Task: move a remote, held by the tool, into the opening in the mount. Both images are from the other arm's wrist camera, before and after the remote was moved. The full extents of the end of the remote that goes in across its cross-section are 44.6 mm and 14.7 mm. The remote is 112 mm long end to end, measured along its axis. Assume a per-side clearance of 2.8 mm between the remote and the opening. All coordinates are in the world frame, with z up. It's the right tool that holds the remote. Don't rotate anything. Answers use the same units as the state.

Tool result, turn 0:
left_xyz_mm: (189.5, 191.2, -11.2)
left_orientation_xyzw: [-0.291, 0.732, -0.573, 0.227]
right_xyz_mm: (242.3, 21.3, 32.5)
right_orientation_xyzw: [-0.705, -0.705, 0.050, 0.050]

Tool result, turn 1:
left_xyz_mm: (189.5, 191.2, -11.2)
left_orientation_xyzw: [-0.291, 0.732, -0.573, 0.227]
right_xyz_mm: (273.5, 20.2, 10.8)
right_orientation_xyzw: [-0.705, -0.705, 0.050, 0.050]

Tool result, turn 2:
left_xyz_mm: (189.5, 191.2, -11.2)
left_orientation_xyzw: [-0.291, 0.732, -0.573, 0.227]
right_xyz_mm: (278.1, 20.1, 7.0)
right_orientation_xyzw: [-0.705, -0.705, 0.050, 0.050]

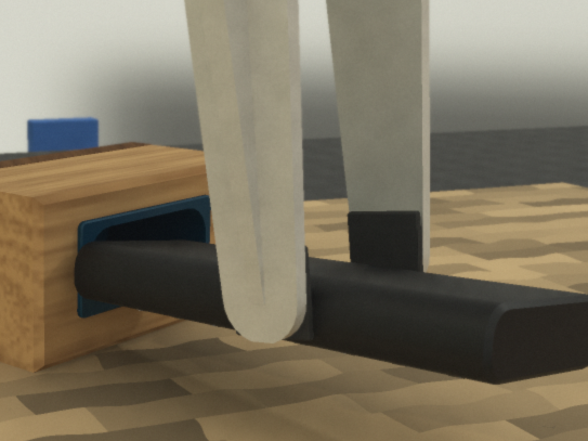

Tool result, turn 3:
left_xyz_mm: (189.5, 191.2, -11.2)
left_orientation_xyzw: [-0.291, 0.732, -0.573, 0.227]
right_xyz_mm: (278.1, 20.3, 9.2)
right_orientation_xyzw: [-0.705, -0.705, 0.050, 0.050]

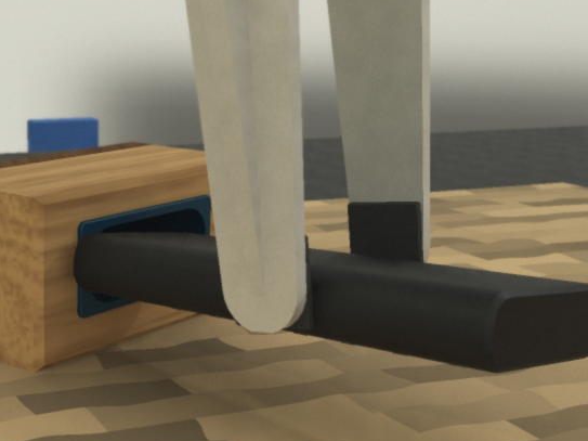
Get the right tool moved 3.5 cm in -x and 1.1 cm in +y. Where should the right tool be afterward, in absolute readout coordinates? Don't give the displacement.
(243.1, 31.3, 9.2)
